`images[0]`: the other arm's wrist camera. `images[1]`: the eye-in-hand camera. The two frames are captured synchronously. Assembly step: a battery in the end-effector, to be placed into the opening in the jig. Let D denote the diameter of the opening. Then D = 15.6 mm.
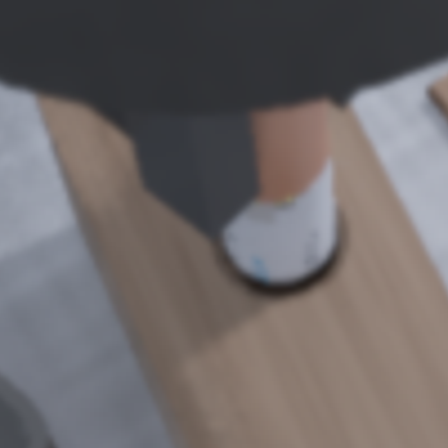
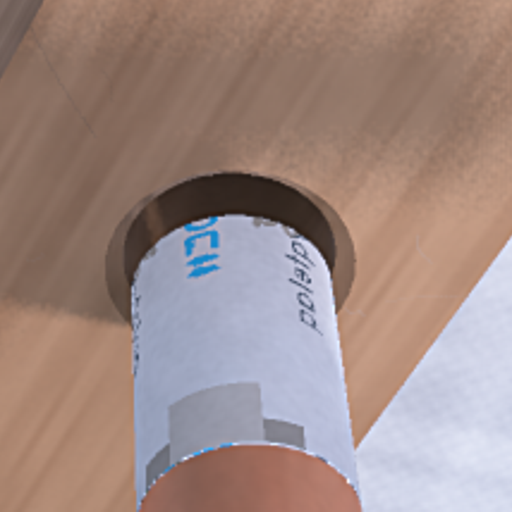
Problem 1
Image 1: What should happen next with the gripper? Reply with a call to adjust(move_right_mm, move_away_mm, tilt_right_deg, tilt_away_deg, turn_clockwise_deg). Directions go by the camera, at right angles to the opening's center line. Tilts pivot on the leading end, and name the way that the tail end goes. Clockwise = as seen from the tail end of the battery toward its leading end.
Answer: adjust(0.0, 0.1, 0, 0, 0)
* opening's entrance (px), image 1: [280, 239]
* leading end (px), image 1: [280, 232]
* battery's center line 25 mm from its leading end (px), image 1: [268, 139]
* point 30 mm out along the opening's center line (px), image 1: [265, 127]
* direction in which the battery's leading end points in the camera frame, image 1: [0.00, 0.45, 0.89]
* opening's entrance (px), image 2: [230, 268]
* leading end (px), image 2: [231, 289]
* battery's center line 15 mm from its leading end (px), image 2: [243, 443]
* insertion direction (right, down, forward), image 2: [0.00, -0.51, 0.86]
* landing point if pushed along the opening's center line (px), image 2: [229, 269]
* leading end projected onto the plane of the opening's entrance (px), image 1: [281, 239]

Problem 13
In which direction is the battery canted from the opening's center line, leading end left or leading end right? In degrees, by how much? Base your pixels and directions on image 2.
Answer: 0°
